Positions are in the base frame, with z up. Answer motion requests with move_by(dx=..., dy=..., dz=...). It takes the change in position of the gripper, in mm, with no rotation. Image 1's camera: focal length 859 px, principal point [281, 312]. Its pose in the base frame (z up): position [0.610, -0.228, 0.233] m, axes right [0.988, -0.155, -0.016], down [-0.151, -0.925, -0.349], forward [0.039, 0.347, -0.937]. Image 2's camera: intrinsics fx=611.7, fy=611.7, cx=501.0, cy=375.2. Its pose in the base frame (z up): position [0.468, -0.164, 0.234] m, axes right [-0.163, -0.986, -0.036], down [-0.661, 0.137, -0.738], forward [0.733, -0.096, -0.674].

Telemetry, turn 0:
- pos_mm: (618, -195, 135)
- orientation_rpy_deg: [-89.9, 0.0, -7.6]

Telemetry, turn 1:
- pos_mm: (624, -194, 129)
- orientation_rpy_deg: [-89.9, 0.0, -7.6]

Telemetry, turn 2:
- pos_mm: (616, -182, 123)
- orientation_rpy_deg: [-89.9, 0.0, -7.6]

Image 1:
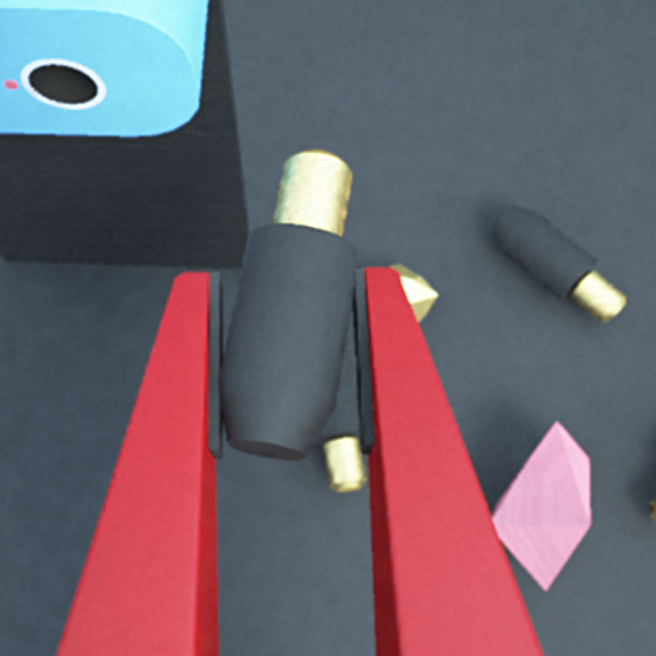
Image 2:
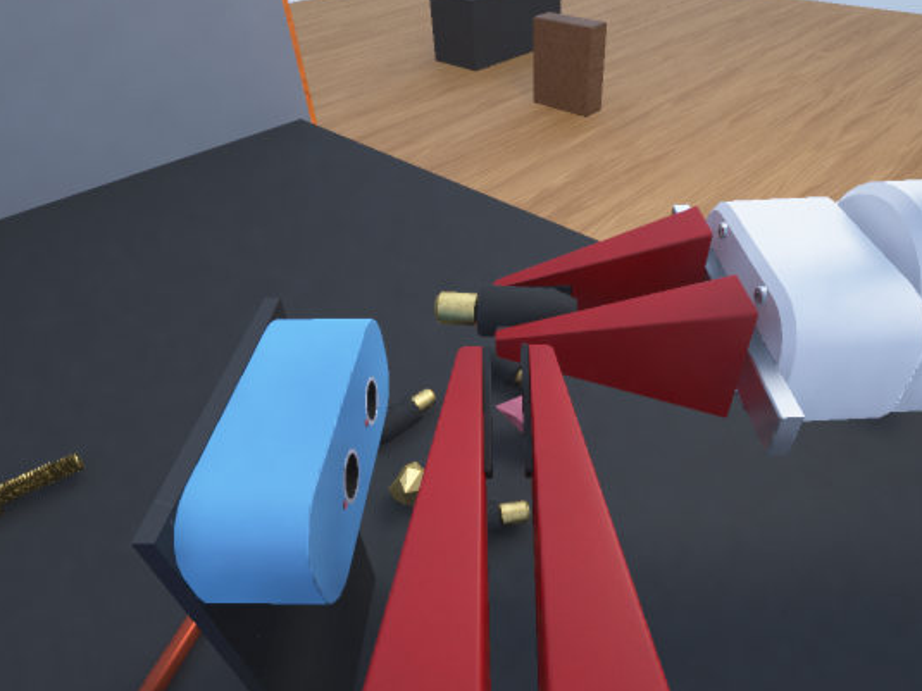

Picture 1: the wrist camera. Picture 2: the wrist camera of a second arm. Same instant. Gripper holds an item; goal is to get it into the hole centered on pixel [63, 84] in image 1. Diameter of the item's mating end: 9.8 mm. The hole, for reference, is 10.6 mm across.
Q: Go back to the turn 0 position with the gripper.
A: move_by(dx=2, dy=-13, dz=12)
